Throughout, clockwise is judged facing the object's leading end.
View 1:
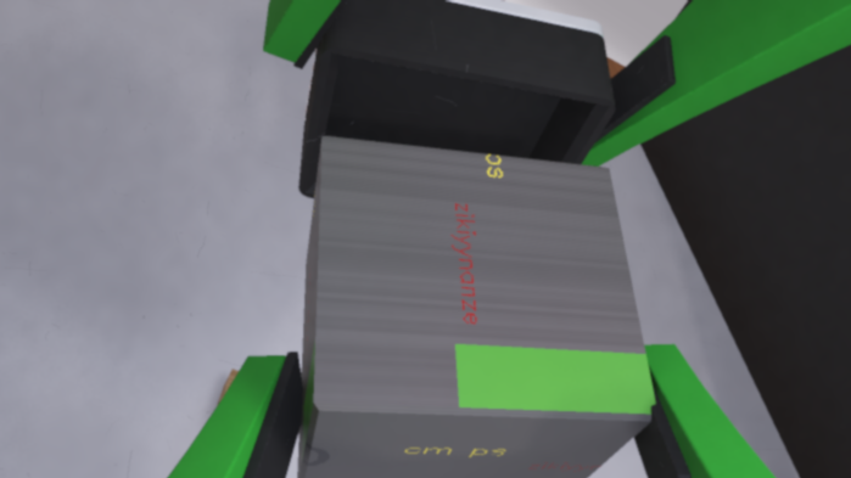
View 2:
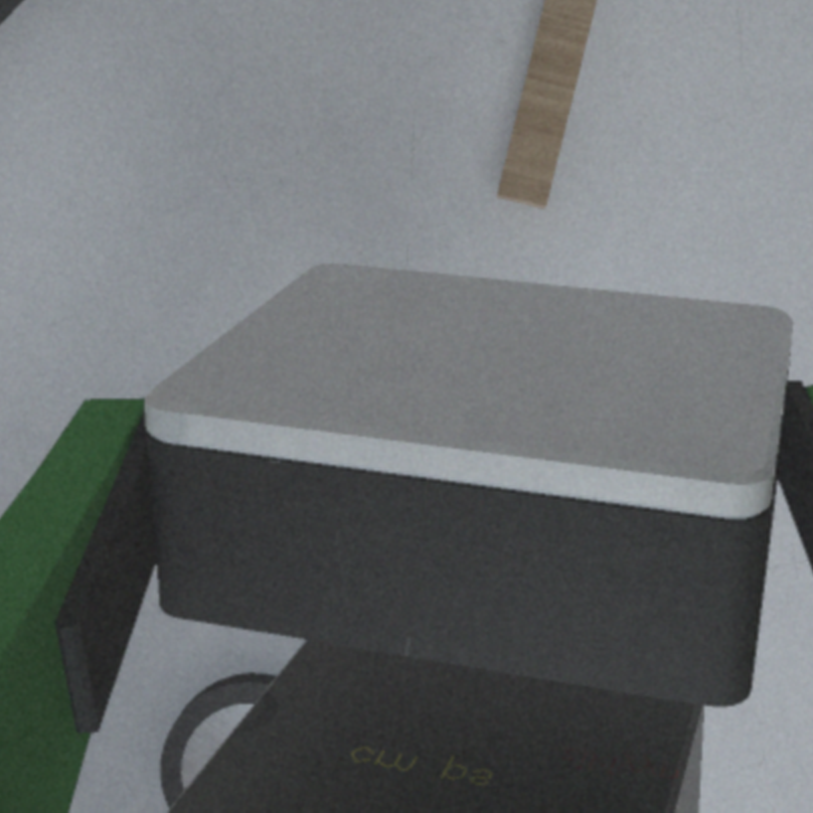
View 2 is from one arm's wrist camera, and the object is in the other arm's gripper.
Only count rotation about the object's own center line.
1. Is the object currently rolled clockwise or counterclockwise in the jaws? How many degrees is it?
Counterclockwise, 14°
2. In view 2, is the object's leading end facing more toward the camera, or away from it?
Toward
